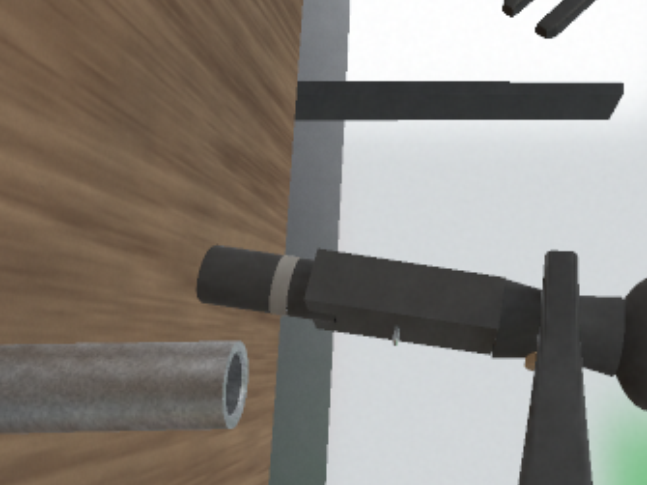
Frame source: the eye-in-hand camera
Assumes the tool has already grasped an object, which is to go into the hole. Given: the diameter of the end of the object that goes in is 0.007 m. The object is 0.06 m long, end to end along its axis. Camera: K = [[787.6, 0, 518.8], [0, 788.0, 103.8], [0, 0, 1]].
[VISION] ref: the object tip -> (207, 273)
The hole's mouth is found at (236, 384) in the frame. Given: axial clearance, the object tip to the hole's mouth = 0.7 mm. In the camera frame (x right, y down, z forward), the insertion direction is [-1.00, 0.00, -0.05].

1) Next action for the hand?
Tilt the object's tail end 9° up in the image, pivoting on its tip. Shift the object 13.7 mm down in the image and 17.7 mm away from the camera. Then push it straight in.
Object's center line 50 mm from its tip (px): (616, 335)
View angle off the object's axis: 73°
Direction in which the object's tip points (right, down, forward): [-0.99, -0.16, -0.03]
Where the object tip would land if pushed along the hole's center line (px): (201, 273)
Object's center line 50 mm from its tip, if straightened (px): (619, 268)
